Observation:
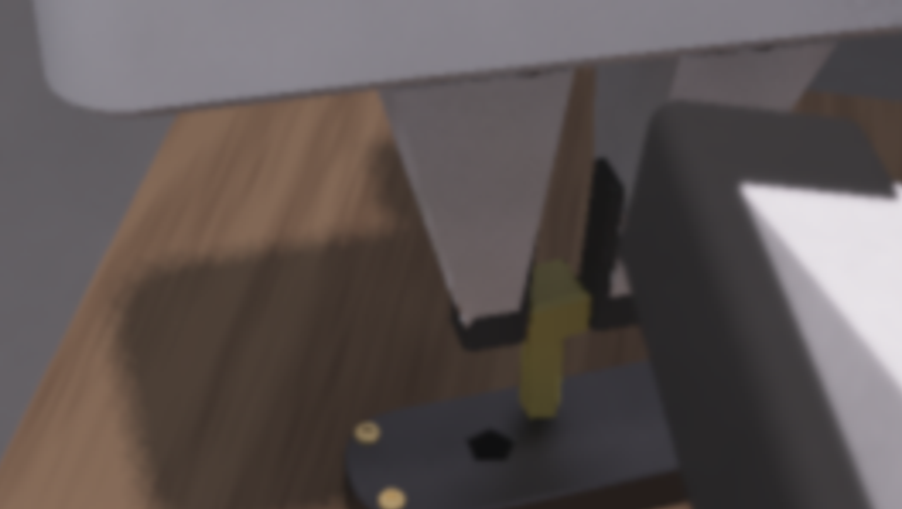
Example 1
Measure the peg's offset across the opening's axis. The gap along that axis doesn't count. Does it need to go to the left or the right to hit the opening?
left
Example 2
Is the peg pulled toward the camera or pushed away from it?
pushed
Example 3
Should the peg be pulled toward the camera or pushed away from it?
pulled
